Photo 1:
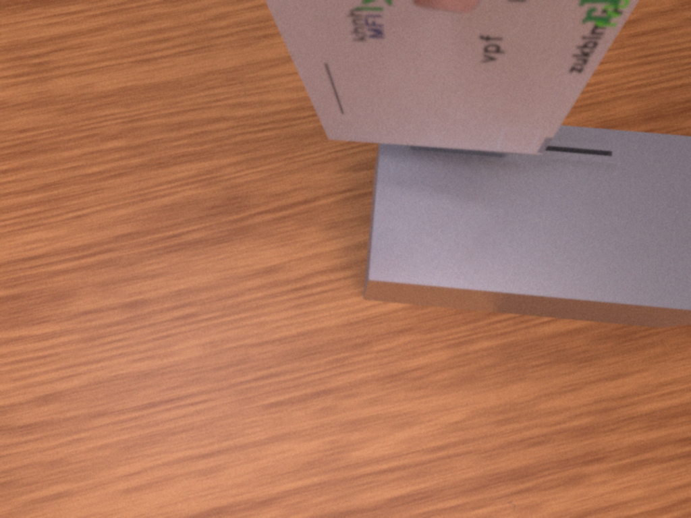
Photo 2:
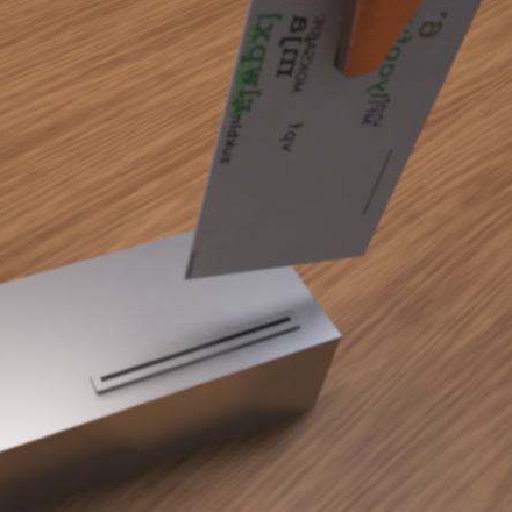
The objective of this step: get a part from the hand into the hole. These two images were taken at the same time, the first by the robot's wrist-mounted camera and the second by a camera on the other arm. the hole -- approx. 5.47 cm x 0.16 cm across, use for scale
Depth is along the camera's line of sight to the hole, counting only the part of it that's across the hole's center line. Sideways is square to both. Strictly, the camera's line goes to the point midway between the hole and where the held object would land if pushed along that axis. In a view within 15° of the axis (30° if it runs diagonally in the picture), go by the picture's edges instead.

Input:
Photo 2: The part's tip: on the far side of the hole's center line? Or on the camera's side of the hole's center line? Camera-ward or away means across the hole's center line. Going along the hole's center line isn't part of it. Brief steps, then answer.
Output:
Photo 2: tip at (277, 267), hole at (198, 348)
Photo 1: tip at (431, 145), hole at (515, 145)
Let g be the gap along the axis, d the offset away from photo 2's camera, and s the offset to the right in photo 2
s ≈ 16.3 mm
In photo 2 it looks 24.0 mm out along the axis: 0.59 g + 0.81 d - 0.06 s = 24.0
In photo 1 it looks -11.3 mm out along the axis: 0.54 g - 0.84 d + 0.03 s = -11.3
Solving: g = 12.3 mm, d = 21.9 mm
Answer: Far side
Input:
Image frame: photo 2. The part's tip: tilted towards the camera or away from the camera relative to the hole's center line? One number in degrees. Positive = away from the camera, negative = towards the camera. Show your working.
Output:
If it were straight, the part would be seen about 43° from end-on
It's seen about 52° from end-on
Its back end leans 52 - 43 = 9° away from the camera, so its tip points towards the camera
Answer: -9
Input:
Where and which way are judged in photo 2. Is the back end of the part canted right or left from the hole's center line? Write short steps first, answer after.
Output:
Tip at (277, 267)
50 mm back along its center line: (338, 96)
If it were straight, that would be at (314, 108)
The difference has a component of 23.0 px right
At about 4.77 px/mm, that's 23.0 / 4.77 = 4.8 mm
Its back end leans asin(4.8 / 50) = 6° that way, so its tip points left
Answer: Right
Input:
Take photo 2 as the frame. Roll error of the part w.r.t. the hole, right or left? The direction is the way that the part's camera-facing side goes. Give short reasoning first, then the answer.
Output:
Across its tip, its midline runs from (188, 279) to (358, 256)
Matched to the hole, that would run from (190, 283) to (355, 252)
So it's rolled about 3° left
Answer: Left
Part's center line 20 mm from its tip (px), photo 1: (432, 106)
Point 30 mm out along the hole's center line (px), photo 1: (564, 82)
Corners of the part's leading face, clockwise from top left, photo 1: (334, 137), (536, 151), (536, 154), (333, 140)
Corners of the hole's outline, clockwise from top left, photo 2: (102, 376), (286, 317), (289, 321), (104, 381)
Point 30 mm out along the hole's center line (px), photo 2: (208, 272)
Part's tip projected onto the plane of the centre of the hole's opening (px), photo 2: (270, 296)
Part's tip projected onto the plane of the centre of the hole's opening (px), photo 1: (423, 165)
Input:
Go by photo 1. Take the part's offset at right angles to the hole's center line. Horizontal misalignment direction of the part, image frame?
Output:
left
